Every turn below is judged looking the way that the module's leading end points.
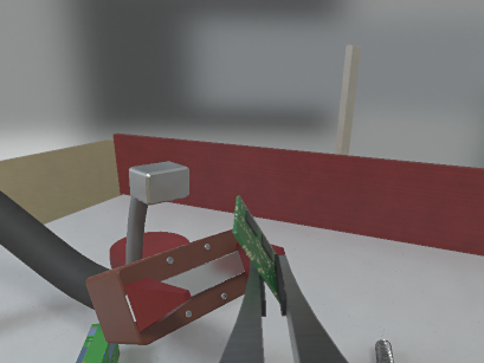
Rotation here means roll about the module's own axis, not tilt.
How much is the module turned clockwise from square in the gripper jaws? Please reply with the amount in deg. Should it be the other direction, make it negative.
-29
